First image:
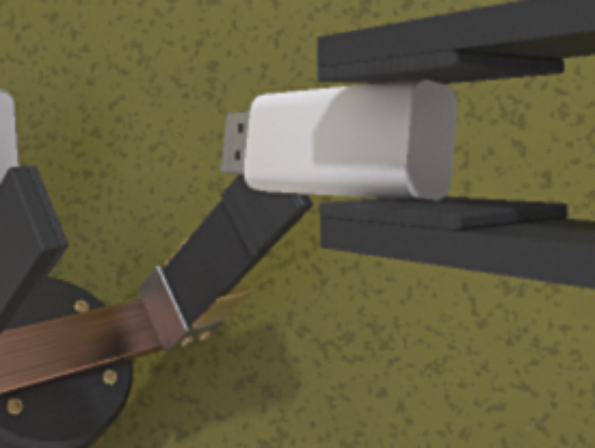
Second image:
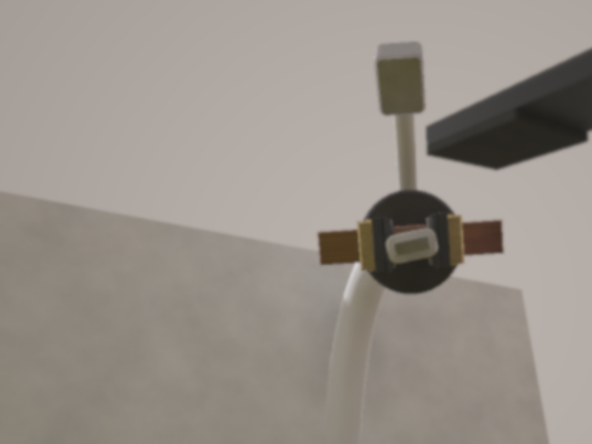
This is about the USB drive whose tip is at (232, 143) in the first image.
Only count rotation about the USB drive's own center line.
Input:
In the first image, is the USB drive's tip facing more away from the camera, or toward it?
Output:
Away

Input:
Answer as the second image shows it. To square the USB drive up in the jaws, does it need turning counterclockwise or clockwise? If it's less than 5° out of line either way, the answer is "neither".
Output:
Clockwise

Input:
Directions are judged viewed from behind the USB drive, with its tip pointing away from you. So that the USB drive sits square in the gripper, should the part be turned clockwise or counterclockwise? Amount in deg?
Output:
8.6° counterclockwise
